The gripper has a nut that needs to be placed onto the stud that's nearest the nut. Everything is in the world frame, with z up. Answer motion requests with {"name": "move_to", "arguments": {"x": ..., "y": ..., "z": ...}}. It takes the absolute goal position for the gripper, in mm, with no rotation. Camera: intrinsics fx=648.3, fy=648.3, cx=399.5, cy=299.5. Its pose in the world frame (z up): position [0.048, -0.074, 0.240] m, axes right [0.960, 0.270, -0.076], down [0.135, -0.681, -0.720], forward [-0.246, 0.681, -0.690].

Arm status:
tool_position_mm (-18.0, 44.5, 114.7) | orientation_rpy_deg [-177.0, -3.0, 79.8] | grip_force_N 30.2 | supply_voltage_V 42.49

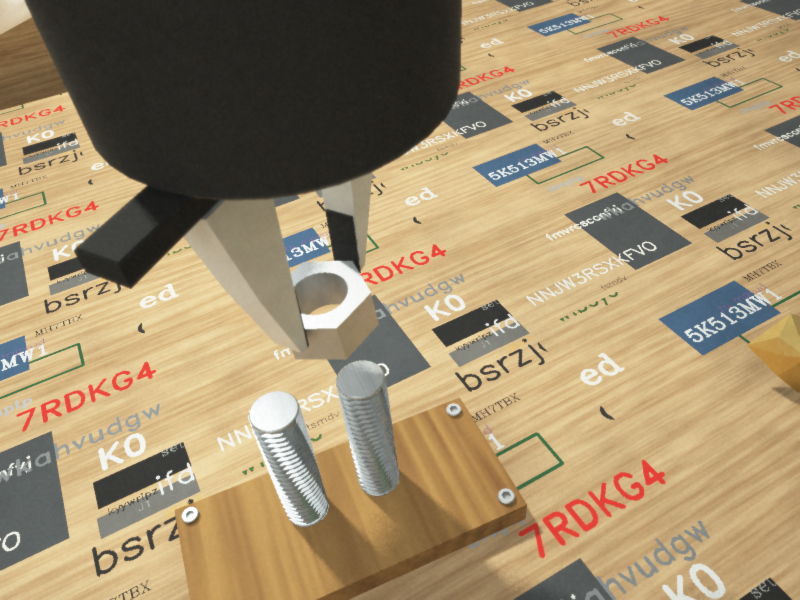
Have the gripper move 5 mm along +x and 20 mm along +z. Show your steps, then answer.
Now at (-18.0, 44.5, 114.7)
Move by (5.0, 0.0, 20.0)
x: -18.0 + 5.0 = -13.0
y: 44.5 + 0.0 = 44.5
z: 114.7 + 20.0 = 134.7
Answer: {"name": "move_to", "arguments": {"x": -13.0, "y": 44.5, "z": 134.7}}

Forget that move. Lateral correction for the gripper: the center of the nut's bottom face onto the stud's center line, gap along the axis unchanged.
{"name": "move_to", "arguments": {"x": -11.2, "y": 44.4, "z": 114.7}}
